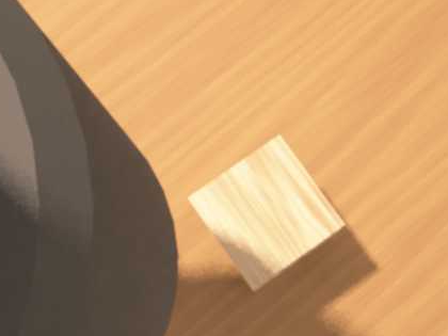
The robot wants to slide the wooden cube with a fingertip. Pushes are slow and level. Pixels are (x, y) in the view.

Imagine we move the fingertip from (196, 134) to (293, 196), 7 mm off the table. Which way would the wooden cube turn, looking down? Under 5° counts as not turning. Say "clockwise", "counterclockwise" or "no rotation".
clockwise
